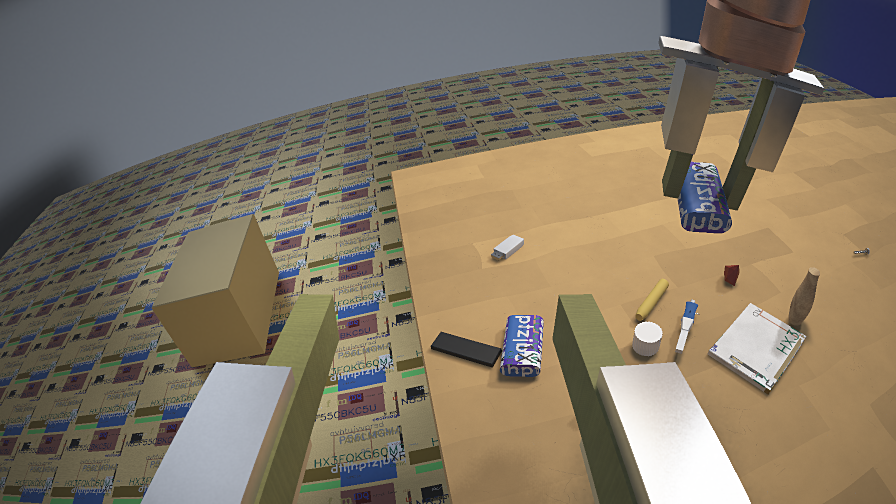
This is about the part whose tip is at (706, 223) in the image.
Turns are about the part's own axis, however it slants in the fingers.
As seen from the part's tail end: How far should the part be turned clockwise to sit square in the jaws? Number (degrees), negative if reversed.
-9
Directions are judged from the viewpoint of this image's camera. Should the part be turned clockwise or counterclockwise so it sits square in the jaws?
clockwise
